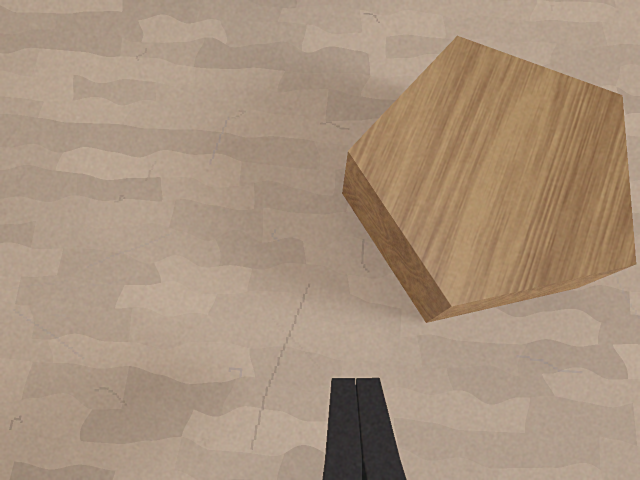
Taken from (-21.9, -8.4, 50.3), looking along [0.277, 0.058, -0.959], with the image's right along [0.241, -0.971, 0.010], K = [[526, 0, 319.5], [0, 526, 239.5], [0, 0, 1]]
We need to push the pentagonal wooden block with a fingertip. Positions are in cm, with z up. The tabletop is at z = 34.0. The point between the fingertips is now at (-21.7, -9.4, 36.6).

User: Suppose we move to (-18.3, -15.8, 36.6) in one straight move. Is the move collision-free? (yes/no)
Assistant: yes
